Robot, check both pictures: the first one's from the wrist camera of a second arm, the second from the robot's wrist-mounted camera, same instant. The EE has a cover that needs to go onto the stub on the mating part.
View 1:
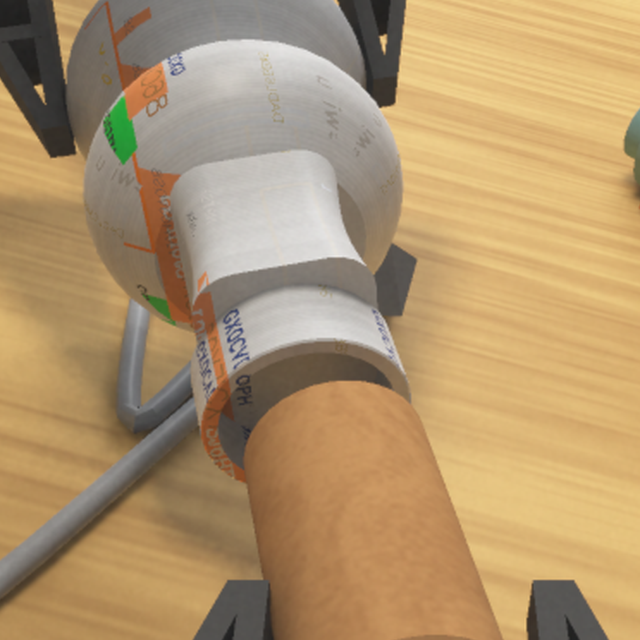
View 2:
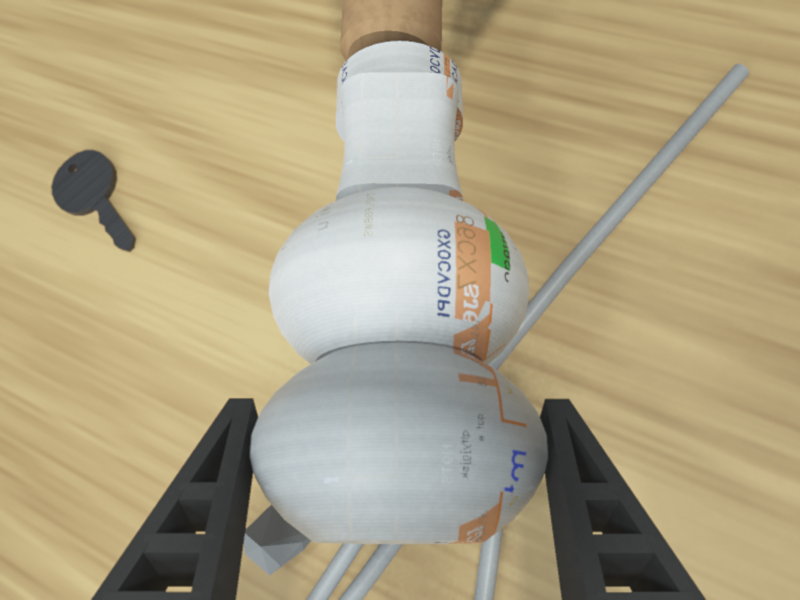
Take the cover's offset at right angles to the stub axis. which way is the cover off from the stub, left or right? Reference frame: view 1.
left
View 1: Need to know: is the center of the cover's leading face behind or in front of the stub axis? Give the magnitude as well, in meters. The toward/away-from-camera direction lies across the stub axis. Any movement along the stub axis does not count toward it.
behind, 0.0004 m
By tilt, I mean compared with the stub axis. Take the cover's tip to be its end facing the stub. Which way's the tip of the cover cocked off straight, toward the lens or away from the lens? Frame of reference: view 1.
Away
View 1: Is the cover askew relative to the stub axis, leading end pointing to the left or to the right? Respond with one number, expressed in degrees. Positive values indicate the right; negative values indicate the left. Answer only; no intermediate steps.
1
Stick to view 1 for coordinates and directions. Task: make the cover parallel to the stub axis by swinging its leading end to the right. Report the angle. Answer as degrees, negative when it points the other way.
-1
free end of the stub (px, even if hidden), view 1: (333, 445)
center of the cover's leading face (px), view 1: (308, 420)
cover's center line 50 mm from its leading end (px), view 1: (252, 216)
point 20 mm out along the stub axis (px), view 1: (310, 362)
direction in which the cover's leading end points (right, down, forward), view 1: [0.25, 0.71, -0.66]
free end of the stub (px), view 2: (390, 57)
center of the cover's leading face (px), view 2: (399, 85)
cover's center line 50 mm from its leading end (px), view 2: (399, 270)
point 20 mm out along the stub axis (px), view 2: (388, 130)
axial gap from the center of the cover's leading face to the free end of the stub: 0.0072 m
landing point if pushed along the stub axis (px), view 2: (400, 59)
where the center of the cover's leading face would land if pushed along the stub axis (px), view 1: (316, 452)
